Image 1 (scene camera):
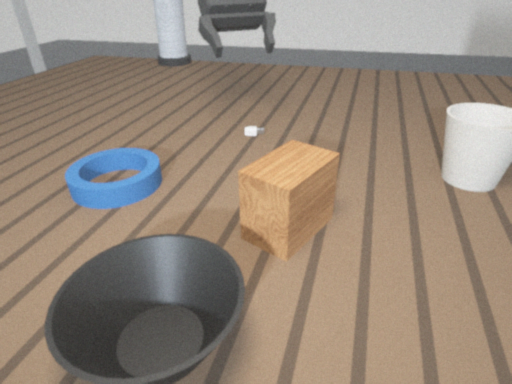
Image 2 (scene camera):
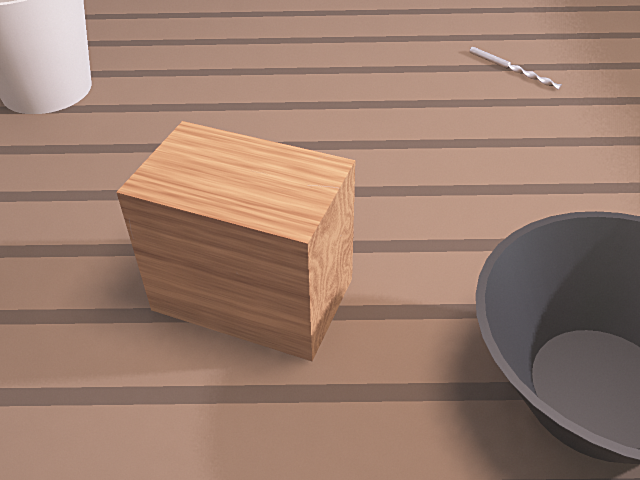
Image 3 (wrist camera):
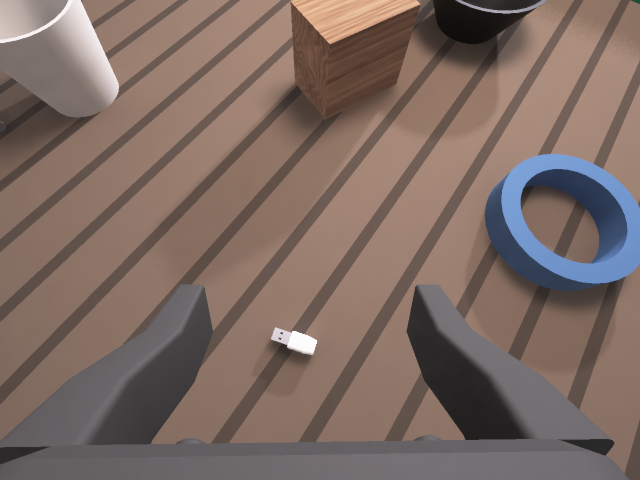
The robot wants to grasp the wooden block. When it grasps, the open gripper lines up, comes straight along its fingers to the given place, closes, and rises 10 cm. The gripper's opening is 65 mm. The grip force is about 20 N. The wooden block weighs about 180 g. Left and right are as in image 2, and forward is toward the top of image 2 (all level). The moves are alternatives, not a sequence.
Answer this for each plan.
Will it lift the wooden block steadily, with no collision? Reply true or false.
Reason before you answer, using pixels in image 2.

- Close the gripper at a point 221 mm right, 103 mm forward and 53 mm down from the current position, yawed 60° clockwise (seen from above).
Open fingertips: (229, 241) and (305, 144)
Their height above the table: 70 mm
Way in: clear.
The fingers overlap it by 15 mm from their tips.
Width at the pads: 52 mm
Once gripped, the pads press on it head-on.
Weight: about 180 g
Center of mass: (246, 240)
The pads can hold that.
Answer: true

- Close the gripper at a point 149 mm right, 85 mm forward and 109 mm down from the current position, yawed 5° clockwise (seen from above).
Open fingertips: (90, 269) and (139, 368)
Their height above the table: 14 mm
Way in: clear.
Between the pads: nothing. They close 15 mm short of it.
Answer: false

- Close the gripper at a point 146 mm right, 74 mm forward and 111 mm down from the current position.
Open fingertips: (73, 293) and (133, 392)
Their height above the table: 12 mm
Way in: clear.
Between the pads: nothing. They close 27 mm short of it.
Answer: false

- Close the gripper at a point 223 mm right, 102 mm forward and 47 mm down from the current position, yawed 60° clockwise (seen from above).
Open fingertips: (234, 231) and (311, 133)
Their height above the table: 77 mm
Way in: clear.
The fingers overlap it by 6 mm from their tips.
Width at the pads: 51 mm
Once gripped, the pads press on it head-on.
Weight: about 180 g
Center of mass: (246, 240)
The pads can hold that.
Answer: true

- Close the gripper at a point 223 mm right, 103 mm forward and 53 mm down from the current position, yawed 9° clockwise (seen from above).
Open fingertips: (243, 146) and (310, 241)
Their height above the table: 70 mm
Way in: a finger hits the wooden block at (202, 153).
Answer: false

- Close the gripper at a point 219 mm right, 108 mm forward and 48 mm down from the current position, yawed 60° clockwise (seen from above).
Open fingertips: (223, 222) and (300, 128)
Their height above the table: 76 mm
Way in: clear.
The fingers overlap it by 7 mm from their tips.
Width at the pads: 51 mm
Once gripped, the pads press on it about 5° from head-on.
Weight: about 180 g
Center of mass: (246, 240)
The pads can hold that.
Answer: true
